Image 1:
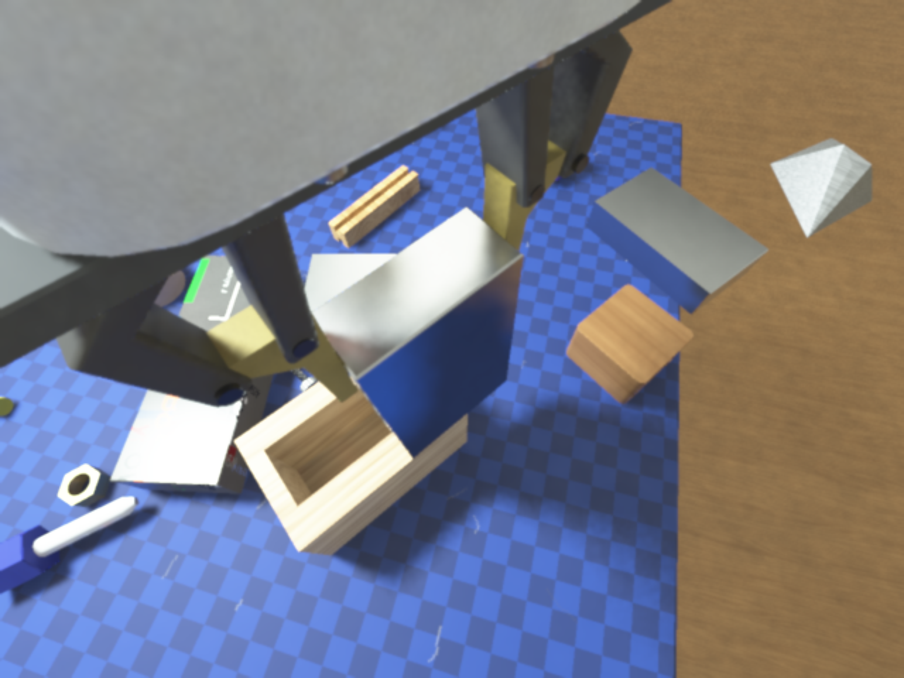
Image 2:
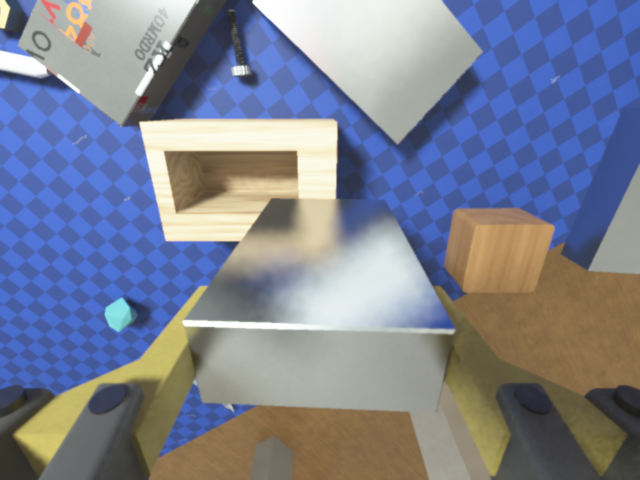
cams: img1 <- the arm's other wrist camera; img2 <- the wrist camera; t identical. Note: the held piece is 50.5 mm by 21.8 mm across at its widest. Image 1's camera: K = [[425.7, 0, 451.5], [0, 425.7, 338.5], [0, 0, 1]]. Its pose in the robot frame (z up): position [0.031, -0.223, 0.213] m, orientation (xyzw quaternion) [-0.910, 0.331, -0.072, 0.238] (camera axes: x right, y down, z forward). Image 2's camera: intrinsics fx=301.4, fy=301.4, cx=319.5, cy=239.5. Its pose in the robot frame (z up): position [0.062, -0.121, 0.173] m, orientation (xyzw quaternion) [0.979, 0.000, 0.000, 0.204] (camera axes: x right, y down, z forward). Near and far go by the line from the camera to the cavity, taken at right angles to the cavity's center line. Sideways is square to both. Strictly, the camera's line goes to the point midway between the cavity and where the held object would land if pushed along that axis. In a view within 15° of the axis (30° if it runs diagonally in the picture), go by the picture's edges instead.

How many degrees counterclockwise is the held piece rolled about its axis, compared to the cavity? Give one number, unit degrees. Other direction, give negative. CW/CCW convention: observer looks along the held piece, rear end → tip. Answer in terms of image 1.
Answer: 0

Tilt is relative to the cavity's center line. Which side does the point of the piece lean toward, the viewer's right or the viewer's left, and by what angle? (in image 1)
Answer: The viewer's right, 3°

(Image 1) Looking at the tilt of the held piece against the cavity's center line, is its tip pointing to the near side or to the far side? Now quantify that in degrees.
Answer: Far side, 1 deg

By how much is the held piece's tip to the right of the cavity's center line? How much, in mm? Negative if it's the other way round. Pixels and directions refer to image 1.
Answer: +44.1

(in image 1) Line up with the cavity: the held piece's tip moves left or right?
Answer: Left
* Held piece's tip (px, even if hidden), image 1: (444, 400)
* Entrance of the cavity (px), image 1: (340, 432)
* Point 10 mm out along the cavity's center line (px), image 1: (334, 424)
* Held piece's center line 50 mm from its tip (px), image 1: (432, 348)
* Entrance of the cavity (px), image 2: (234, 183)
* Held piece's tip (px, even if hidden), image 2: (327, 221)
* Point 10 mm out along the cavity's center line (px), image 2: (227, 188)
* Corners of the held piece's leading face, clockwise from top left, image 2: (272, 199), (383, 200), (379, 243), (275, 241)
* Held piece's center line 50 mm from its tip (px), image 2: (323, 277)
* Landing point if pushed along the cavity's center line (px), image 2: (327, 220)
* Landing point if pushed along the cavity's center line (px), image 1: (444, 401)

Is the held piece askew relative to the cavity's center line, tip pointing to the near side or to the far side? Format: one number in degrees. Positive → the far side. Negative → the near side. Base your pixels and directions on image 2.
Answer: -1
